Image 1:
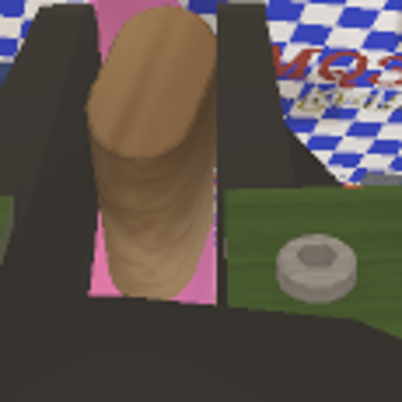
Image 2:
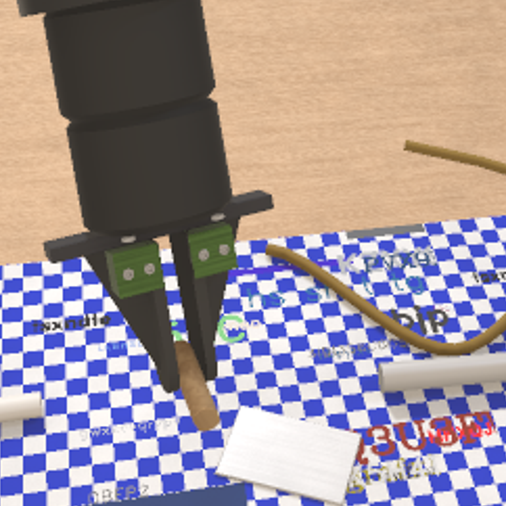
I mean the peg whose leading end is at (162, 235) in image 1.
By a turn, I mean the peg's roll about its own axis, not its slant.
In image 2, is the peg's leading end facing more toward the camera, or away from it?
toward
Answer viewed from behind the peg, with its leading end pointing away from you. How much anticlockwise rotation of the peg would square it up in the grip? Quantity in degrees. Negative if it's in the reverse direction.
20
